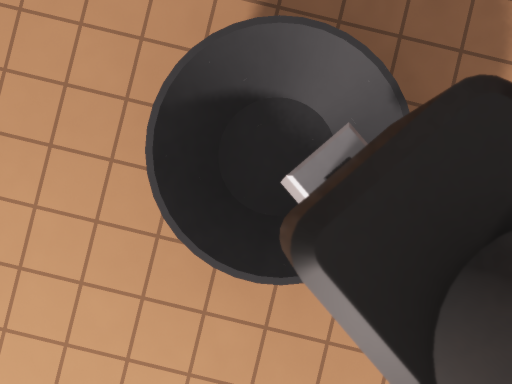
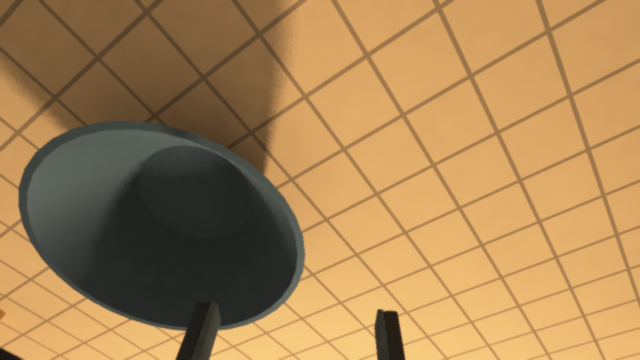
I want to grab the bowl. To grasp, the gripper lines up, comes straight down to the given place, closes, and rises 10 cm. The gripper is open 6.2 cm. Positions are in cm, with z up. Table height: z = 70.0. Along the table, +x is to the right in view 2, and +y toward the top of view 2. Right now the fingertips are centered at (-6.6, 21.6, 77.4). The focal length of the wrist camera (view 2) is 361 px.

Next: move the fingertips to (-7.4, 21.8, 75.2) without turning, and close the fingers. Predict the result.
The fingers miss it, and close on air.
